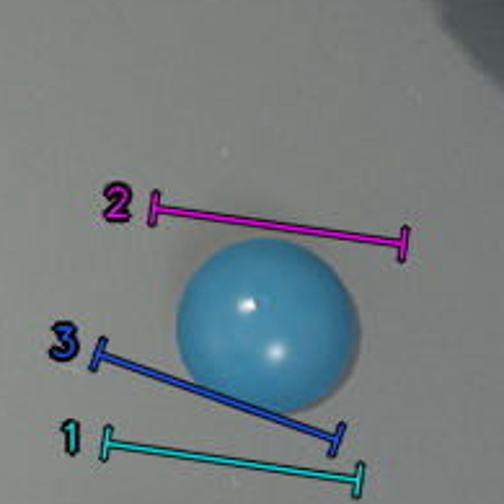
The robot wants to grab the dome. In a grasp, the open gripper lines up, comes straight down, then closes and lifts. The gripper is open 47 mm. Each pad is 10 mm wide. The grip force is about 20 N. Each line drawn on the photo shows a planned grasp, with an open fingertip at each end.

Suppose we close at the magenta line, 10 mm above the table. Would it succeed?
No.
